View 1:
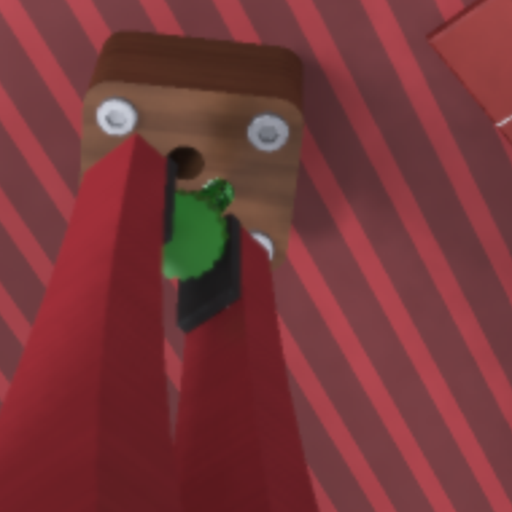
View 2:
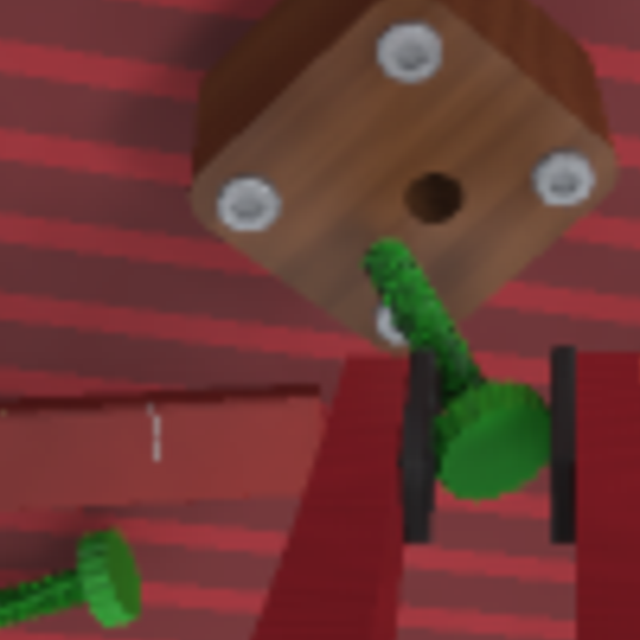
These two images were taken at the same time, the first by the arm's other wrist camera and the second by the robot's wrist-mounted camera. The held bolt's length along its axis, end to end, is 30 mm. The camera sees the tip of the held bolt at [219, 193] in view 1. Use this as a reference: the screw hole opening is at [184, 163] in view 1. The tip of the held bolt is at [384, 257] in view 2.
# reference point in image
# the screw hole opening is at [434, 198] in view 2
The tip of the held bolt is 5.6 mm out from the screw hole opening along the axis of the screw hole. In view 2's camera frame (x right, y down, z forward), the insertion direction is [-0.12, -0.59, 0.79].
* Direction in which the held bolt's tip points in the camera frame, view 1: [0.16, -0.17, 0.97]
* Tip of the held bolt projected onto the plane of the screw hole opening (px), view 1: [221, 175]
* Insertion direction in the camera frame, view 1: [0.04, -0.47, 0.88]
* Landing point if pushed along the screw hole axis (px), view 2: [382, 226]
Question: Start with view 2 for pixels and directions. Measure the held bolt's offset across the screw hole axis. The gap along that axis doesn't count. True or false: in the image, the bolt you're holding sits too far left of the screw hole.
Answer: True
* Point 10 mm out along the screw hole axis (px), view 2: [440, 253]
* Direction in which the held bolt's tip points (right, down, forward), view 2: [-0.43, -0.62, 0.65]
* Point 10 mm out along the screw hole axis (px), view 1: [179, 194]
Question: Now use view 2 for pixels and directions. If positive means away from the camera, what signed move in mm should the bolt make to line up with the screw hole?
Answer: -3 mm
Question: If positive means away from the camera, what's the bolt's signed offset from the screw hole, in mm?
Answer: +3 mm
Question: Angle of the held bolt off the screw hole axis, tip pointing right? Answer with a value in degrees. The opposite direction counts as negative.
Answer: -18
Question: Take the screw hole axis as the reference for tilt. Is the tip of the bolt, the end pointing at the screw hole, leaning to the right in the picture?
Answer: No
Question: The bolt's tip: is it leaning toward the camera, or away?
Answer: toward
